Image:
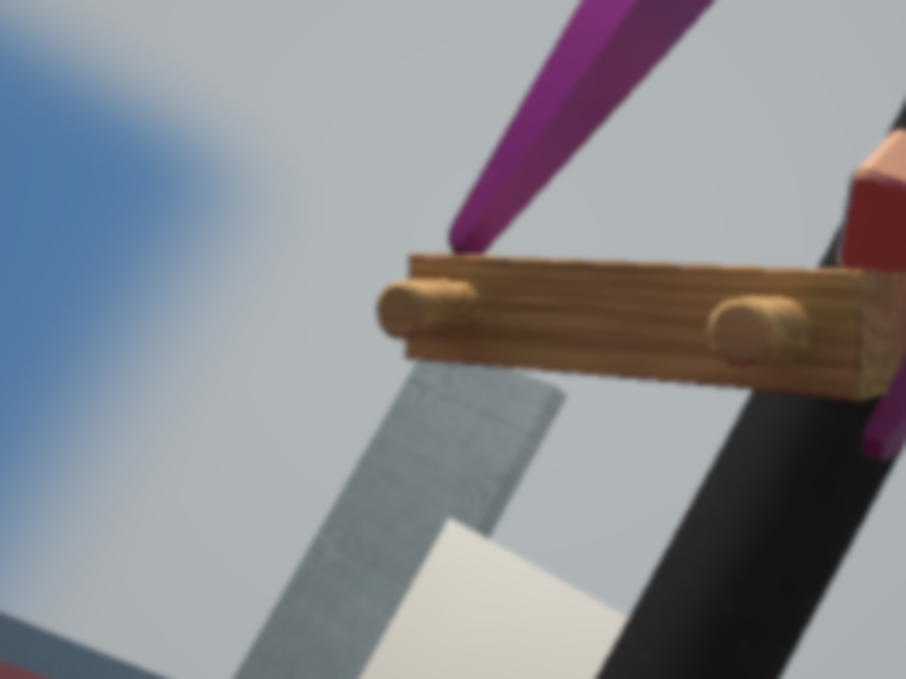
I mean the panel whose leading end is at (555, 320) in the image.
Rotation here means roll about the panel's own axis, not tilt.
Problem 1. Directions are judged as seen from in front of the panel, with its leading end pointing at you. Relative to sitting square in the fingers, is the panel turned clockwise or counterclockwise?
Counterclockwise
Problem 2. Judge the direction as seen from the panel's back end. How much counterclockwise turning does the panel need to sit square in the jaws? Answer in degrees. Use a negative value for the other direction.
20
